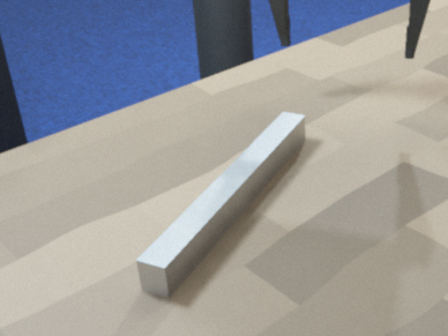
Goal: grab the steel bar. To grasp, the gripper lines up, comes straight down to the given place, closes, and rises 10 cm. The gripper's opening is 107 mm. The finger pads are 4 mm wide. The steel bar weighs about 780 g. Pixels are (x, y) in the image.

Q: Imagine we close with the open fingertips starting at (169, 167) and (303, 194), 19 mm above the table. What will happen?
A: It's held firmly, and lifts cleanly.
